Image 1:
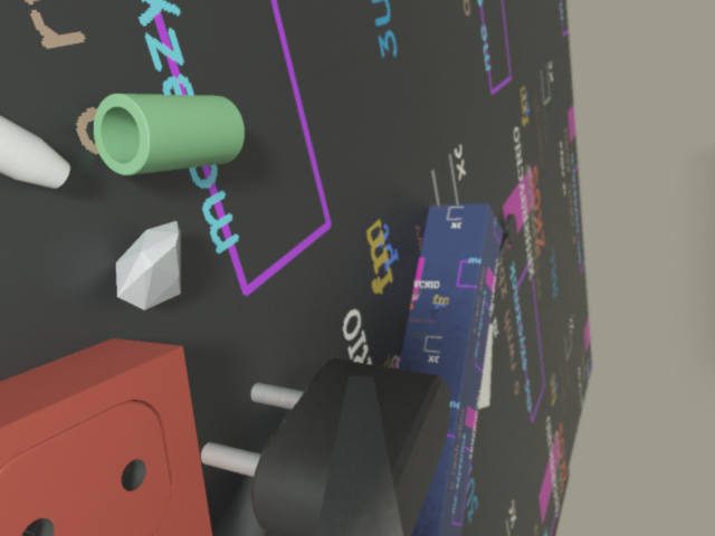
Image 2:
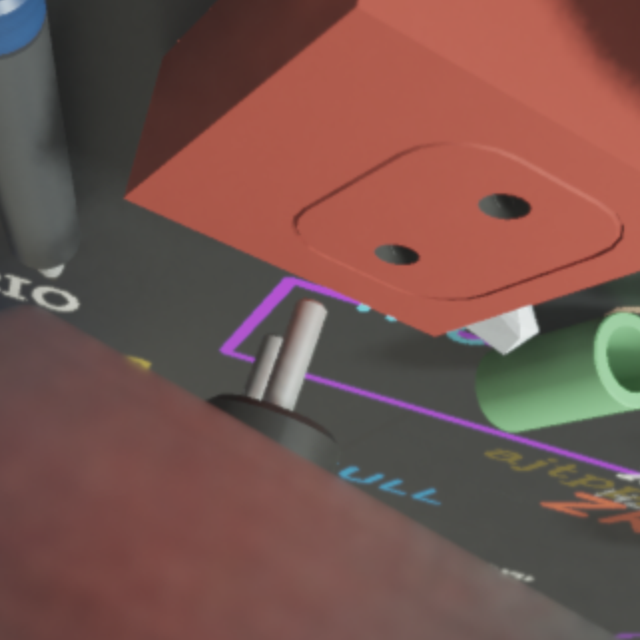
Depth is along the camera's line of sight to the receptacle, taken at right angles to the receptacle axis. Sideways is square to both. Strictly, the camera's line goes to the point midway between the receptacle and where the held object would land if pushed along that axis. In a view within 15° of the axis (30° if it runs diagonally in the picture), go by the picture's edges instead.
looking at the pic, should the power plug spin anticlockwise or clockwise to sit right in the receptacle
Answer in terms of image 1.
clockwise
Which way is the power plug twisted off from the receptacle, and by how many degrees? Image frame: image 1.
Counterclockwise, 16.3°
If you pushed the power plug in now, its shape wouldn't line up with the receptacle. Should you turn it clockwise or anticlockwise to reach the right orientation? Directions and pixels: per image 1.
Turn it clockwise.
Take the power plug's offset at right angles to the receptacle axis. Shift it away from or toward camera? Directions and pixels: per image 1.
Toward
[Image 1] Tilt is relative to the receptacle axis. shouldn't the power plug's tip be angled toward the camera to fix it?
no
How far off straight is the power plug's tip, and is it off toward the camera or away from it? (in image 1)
7.3°, toward the camera
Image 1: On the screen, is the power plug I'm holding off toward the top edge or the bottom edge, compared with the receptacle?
top
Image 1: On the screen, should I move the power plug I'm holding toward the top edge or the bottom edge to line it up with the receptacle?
bottom
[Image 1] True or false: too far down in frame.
False
